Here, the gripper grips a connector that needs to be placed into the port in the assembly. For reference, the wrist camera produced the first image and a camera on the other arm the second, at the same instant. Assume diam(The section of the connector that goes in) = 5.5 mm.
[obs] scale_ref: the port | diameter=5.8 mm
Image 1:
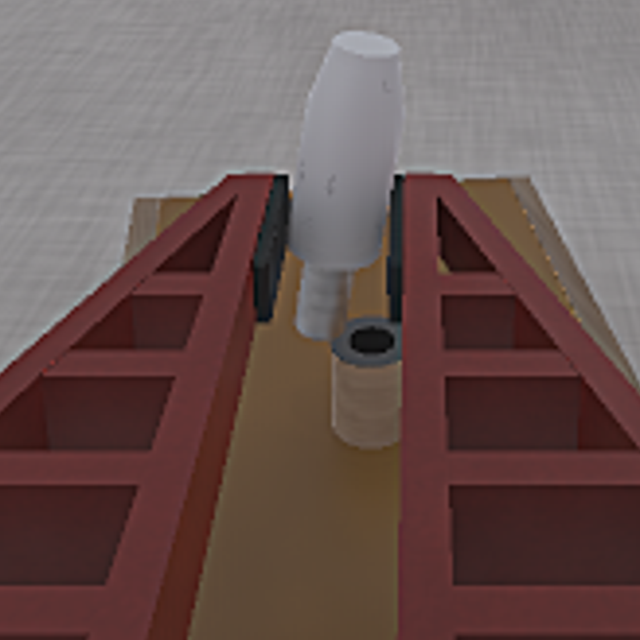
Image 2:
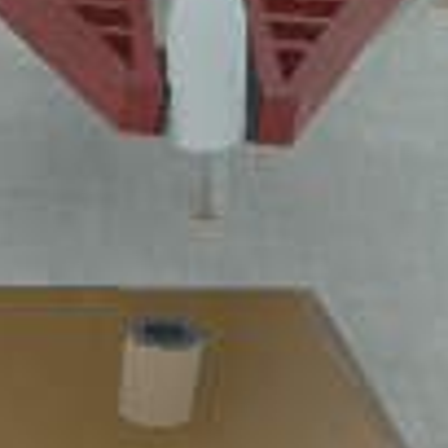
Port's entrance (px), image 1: [371, 340]
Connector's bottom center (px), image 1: [318, 330]
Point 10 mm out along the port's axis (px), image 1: [371, 270]
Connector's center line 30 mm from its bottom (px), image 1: [360, 79]
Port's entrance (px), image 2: [165, 331]
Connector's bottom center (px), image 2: [208, 214]
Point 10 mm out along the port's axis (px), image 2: [175, 263]
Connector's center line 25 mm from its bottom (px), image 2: [206, 33]
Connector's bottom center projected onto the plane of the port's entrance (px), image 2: [196, 289]
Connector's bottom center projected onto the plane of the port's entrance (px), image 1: [320, 417]

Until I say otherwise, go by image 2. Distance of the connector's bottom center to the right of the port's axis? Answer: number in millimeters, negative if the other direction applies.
3.4

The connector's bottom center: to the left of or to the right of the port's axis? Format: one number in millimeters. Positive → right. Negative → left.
3.4

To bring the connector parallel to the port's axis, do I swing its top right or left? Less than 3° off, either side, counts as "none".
Right

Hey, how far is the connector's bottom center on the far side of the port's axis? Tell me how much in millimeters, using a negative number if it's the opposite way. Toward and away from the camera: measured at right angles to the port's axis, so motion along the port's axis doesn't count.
14.8

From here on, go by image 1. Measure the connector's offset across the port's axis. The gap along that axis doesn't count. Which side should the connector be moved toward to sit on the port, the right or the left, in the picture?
right
